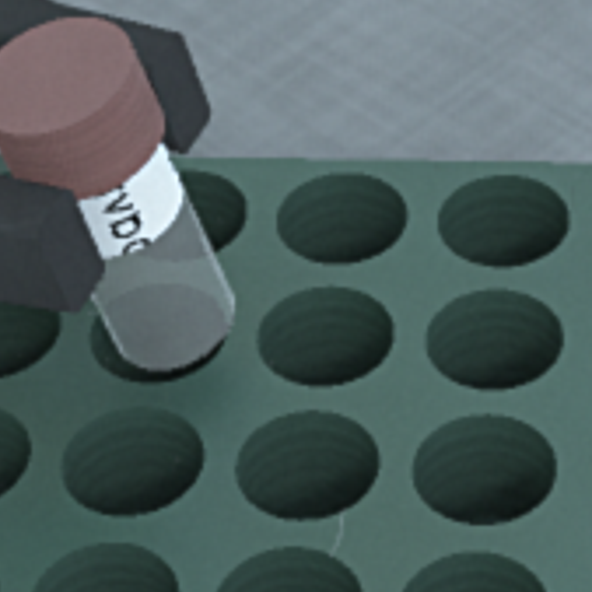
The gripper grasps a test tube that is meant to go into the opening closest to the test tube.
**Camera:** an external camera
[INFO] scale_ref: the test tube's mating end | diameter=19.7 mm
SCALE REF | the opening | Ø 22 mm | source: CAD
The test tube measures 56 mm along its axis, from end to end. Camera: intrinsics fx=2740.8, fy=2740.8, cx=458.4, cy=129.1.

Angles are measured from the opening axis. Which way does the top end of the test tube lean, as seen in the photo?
Left
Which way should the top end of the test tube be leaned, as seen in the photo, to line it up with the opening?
Right
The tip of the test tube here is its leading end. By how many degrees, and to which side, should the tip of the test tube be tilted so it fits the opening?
12° to the left
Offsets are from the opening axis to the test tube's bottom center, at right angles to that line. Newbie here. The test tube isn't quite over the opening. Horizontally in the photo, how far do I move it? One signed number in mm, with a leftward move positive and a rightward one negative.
+3.1 mm
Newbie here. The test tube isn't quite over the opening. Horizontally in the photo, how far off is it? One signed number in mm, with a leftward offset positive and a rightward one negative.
-3.1 mm
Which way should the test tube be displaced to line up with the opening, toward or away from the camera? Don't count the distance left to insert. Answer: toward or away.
away
